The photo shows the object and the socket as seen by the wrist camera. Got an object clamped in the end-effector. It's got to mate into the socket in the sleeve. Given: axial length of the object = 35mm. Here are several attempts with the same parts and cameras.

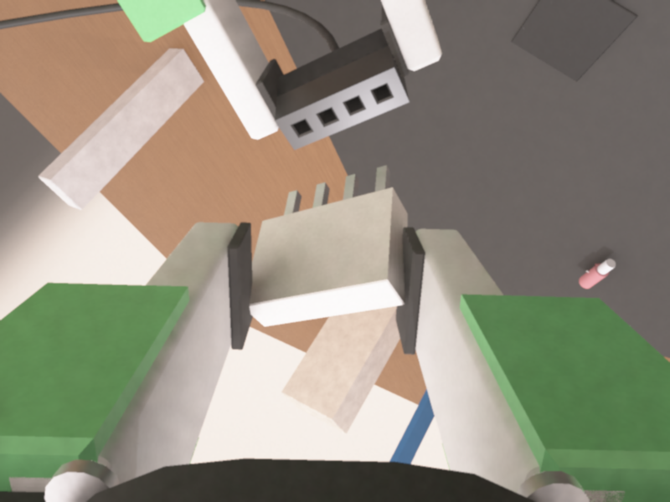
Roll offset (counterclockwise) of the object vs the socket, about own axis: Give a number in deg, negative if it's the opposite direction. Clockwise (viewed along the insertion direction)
0.3
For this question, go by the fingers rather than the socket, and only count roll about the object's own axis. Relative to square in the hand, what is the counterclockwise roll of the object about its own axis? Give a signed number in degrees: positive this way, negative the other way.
28.4
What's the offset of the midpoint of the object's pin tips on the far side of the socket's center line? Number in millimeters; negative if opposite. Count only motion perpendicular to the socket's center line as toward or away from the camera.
3
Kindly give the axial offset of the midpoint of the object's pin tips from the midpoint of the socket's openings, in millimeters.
25 mm

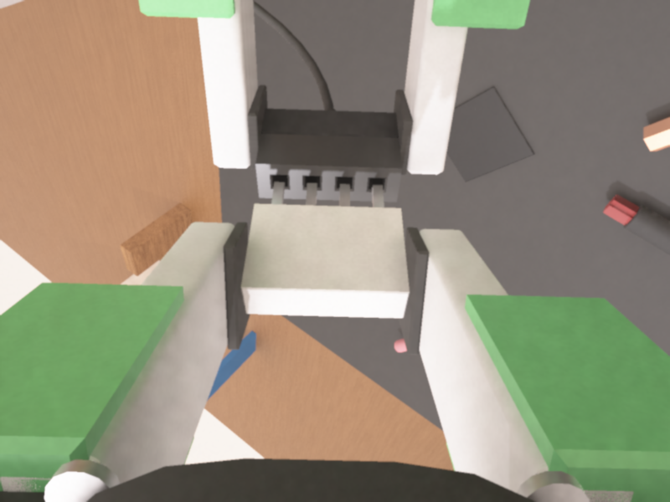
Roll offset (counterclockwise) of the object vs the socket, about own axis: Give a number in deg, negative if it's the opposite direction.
0.0
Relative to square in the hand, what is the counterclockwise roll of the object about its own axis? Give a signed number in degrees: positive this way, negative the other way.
0.0
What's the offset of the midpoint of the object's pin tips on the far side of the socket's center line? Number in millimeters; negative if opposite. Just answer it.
0
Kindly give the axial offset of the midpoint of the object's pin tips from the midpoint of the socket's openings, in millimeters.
1 mm
